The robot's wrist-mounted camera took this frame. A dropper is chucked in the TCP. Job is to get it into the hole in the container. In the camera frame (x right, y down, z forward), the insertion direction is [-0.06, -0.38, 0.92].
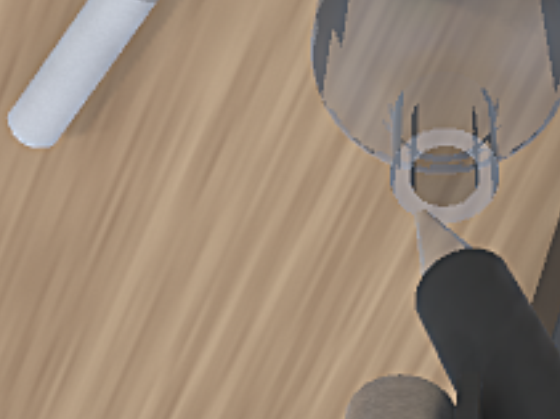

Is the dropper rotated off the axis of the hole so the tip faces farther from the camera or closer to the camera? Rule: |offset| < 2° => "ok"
ok
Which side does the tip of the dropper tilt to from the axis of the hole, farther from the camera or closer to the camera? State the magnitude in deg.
Closer, 1°
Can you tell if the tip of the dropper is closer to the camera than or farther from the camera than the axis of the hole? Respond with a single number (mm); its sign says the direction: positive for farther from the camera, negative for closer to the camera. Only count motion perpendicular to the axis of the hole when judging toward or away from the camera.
-2.0
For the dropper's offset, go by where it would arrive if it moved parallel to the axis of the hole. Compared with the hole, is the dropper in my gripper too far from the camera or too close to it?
It's too close to the camera.
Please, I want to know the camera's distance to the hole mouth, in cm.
20.7 cm
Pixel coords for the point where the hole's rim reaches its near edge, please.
(444,145)
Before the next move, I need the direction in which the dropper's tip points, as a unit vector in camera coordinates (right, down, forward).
[-0.35, -0.38, 0.86]
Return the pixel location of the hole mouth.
(444,176)
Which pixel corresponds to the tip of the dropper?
(421,215)
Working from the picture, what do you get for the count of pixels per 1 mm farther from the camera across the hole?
6.3
